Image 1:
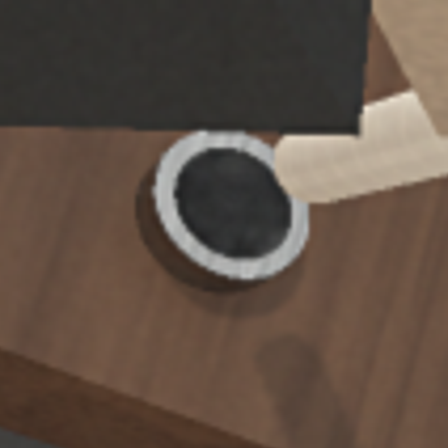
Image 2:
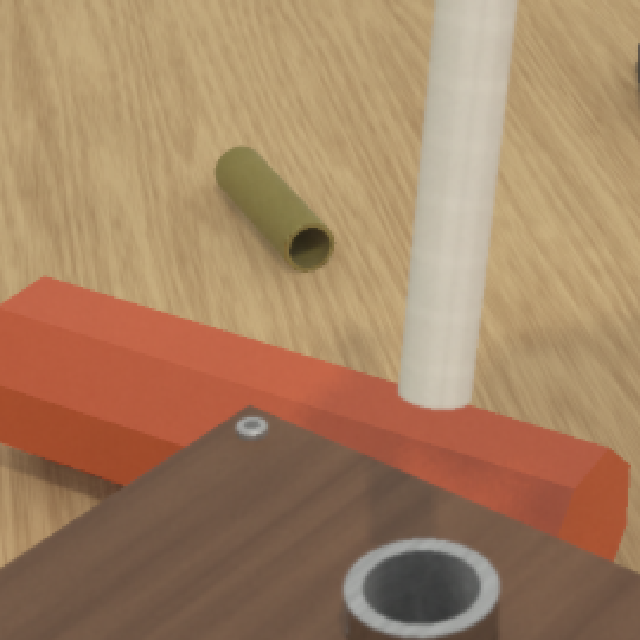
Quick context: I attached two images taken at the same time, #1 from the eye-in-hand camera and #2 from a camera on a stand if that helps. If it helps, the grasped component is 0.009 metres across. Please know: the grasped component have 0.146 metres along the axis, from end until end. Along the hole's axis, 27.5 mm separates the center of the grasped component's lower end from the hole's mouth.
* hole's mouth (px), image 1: (234, 203)
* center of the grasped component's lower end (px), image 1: (311, 165)
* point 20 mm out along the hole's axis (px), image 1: (293, 155)
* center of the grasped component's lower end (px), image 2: (434, 394)
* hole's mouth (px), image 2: (421, 586)
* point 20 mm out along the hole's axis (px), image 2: (417, 461)
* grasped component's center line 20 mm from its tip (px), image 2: (451, 236)
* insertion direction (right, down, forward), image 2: [-0.05, 0.78, 0.63]
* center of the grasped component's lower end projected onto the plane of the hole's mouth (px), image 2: (438, 569)
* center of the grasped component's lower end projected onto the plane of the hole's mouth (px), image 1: (228, 231)
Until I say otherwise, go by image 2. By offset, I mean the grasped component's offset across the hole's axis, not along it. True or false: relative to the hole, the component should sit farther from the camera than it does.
False
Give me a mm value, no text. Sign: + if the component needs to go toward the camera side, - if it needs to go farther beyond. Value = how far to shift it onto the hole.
3.4
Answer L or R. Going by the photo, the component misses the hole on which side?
R
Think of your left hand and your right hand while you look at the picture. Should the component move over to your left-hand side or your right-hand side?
It should move over to the left-hand side.
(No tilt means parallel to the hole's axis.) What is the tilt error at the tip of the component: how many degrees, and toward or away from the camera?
11° toward the camera
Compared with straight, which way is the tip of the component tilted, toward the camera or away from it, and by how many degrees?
Toward the camera, 11°
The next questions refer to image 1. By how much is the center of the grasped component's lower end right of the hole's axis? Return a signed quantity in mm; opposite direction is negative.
-0.5
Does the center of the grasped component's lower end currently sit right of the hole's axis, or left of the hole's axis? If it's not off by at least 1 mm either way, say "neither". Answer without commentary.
neither
